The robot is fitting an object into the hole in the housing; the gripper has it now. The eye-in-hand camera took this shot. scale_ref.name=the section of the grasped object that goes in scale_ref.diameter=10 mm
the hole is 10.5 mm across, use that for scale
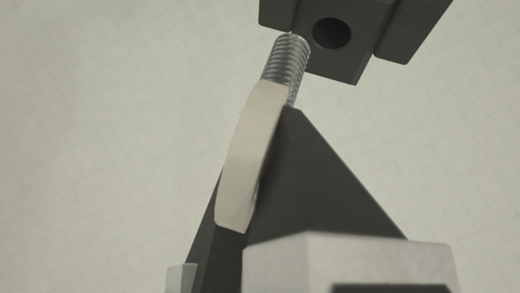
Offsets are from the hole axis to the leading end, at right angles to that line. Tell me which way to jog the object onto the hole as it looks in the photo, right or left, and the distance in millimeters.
Right, 8.7 millimeters

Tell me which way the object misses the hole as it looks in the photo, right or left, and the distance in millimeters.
Left, 8.7 millimeters
